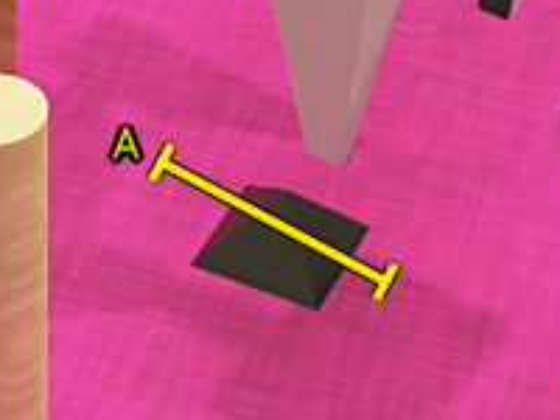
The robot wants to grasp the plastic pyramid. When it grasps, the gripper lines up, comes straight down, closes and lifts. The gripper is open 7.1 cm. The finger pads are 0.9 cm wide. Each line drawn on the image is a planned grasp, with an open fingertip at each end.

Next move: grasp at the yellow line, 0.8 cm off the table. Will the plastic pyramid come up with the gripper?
No.
